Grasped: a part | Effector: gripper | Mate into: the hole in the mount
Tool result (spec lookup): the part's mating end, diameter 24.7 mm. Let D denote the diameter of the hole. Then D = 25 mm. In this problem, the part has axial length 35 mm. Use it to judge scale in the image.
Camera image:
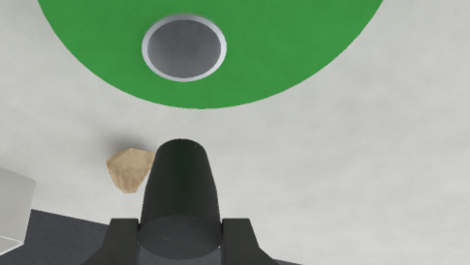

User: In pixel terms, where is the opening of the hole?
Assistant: [184, 51]
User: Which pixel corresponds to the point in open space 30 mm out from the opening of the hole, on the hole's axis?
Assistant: [184, 122]
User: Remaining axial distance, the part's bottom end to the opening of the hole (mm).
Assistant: 24.6 mm
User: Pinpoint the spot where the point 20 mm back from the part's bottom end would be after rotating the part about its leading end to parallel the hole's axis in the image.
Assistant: [181, 206]
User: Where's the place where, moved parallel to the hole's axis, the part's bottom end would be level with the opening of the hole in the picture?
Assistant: [181, 105]
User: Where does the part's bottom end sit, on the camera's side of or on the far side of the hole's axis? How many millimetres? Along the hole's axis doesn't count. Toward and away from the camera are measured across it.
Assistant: 28.1 mm to the far side
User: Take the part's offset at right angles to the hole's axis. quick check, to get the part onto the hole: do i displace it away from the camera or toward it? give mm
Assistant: toward the camera, 28.1 mm
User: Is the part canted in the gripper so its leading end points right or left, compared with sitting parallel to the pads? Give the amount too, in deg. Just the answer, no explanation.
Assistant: 0.7° right
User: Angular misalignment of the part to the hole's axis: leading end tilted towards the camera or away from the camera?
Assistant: Away
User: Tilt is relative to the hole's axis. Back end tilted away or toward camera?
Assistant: toward
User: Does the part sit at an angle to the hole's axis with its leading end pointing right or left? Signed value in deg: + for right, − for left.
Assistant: 0.6
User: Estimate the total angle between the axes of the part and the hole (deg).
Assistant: 11.9
